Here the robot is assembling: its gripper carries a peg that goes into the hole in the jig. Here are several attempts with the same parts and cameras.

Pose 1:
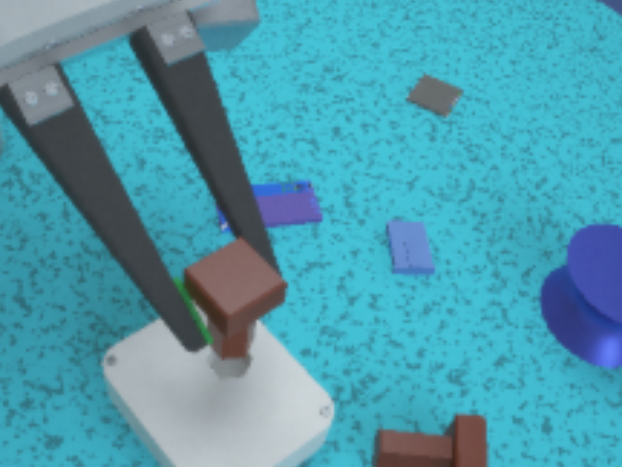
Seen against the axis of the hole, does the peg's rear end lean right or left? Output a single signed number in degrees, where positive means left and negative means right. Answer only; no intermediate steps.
0
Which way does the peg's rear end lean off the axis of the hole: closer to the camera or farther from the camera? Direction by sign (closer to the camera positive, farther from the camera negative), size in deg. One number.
0
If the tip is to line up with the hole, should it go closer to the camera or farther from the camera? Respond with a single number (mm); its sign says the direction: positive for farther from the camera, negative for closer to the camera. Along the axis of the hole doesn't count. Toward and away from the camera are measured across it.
0.0
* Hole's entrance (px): x=229, y=359
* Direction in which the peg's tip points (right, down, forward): [-0.05, 0.57, 0.82]

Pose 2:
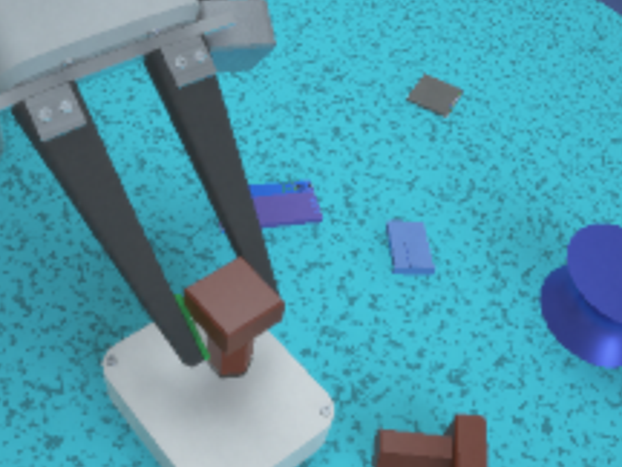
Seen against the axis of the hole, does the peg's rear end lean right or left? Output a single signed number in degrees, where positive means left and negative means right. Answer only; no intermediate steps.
0
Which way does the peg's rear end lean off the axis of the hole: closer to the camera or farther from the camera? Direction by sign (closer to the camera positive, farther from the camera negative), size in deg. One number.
0
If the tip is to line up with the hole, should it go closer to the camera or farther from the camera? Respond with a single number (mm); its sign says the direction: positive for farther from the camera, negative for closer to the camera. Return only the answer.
0.1
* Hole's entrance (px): x=229, y=359
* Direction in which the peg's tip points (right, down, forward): [-0.05, 0.57, 0.82]

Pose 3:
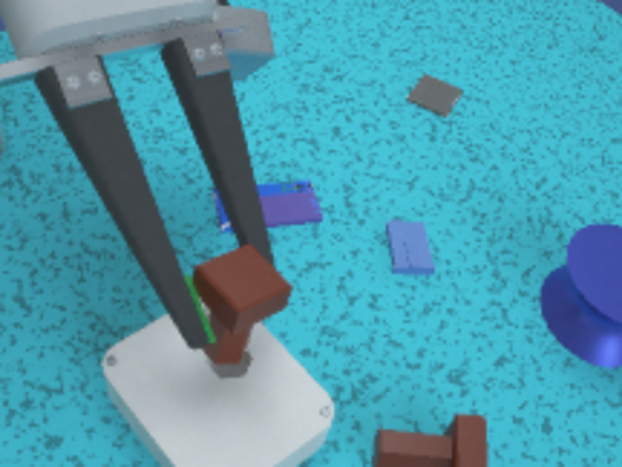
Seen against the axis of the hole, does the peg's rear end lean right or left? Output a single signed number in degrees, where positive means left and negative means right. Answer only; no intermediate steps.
-8
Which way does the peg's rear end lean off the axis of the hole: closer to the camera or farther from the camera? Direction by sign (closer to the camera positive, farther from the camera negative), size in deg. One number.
-8
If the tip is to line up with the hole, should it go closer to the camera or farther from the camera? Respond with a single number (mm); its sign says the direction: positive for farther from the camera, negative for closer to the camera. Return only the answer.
-1.5
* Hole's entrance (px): x=229, y=359
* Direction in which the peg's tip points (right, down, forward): [-0.20, 0.67, 0.71]

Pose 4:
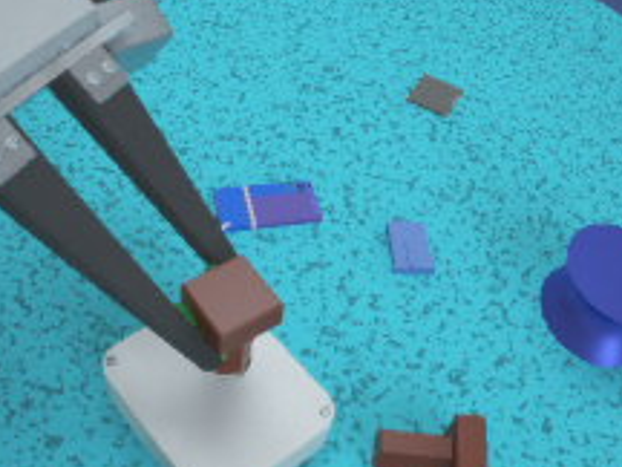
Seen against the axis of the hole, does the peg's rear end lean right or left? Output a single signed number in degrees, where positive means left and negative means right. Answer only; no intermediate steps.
0
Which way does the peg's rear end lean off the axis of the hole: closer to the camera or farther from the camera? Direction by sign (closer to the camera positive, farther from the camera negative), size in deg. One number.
1
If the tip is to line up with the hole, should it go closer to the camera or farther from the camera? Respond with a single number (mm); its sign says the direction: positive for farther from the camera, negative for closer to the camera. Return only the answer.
5.3
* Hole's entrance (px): x=229, y=359
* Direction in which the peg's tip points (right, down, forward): [-0.06, 0.56, 0.83]

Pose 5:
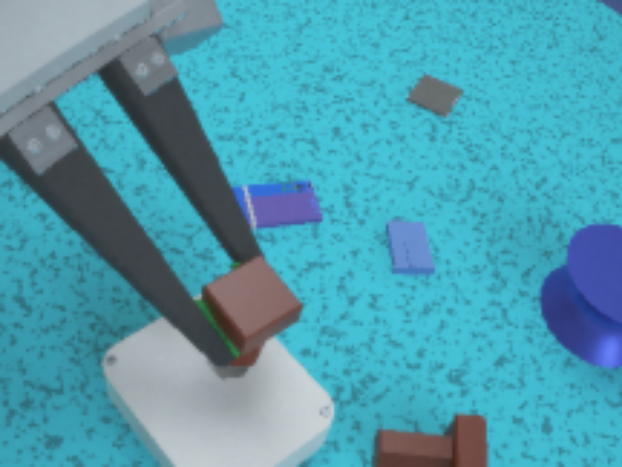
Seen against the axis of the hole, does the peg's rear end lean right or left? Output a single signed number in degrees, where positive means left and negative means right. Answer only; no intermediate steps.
-3
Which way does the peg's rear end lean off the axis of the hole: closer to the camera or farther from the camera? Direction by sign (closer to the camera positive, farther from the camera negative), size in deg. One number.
5
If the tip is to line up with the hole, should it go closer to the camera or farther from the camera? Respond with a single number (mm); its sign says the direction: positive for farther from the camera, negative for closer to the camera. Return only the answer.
-3.4
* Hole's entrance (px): x=229, y=359
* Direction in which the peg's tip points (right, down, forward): [-0.11, 0.49, 0.87]

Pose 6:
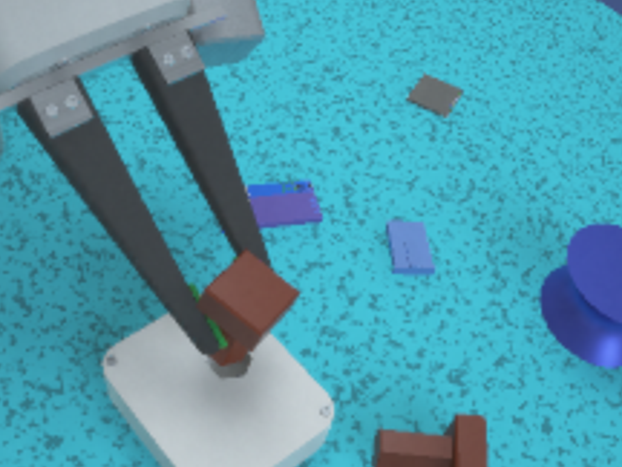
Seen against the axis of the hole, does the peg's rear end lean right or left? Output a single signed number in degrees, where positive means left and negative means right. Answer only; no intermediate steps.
-13
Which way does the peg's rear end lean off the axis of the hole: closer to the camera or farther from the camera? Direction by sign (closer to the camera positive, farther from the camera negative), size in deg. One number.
2
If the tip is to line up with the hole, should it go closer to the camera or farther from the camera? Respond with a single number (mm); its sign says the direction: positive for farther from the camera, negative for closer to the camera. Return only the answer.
-2.6
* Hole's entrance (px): x=229, y=359
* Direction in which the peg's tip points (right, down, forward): [-0.27, 0.52, 0.81]

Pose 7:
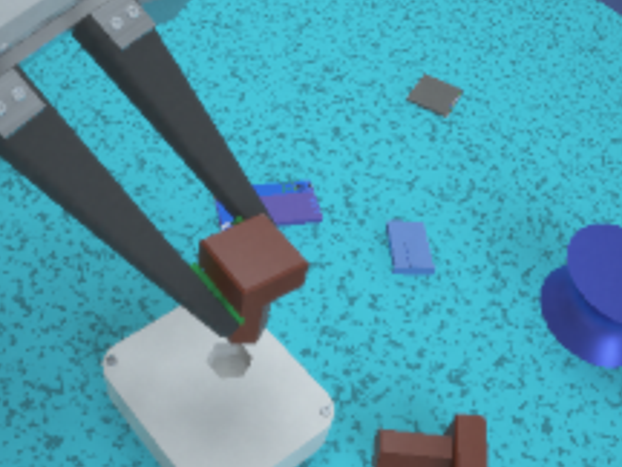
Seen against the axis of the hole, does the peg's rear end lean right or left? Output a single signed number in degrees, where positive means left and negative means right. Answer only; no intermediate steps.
-3
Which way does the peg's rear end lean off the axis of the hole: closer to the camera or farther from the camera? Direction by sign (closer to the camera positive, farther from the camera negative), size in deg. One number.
-2
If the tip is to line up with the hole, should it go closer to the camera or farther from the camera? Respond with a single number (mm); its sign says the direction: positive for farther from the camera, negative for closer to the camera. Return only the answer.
3.7
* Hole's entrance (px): x=229, y=359
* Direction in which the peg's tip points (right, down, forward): [-0.10, 0.61, 0.79]

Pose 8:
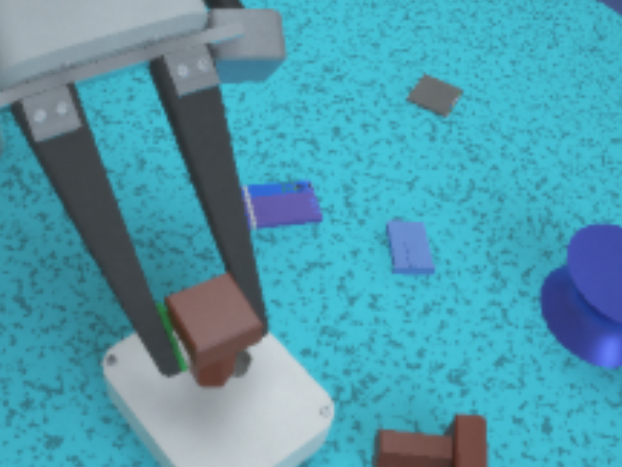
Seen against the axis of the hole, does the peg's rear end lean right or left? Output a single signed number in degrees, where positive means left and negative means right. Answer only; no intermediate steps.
0
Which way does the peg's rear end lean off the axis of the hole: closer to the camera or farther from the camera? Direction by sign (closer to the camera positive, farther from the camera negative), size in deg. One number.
0
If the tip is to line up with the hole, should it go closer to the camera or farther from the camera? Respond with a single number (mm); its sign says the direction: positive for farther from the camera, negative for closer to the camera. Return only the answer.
5.8
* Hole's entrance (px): x=229, y=359
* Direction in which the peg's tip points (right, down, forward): [-0.05, 0.57, 0.82]
